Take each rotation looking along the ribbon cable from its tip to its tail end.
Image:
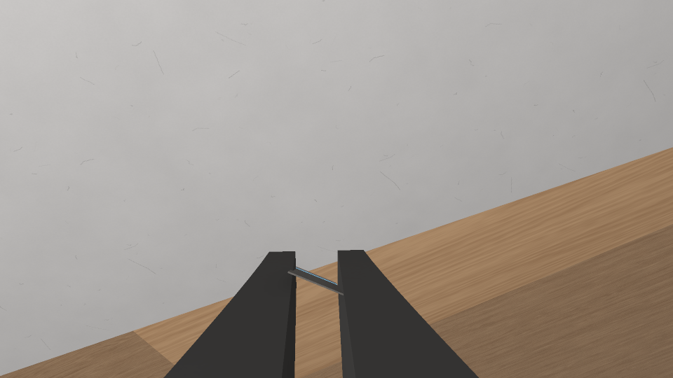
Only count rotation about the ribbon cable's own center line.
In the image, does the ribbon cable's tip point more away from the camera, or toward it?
away

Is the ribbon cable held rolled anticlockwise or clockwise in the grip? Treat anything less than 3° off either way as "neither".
anticlockwise
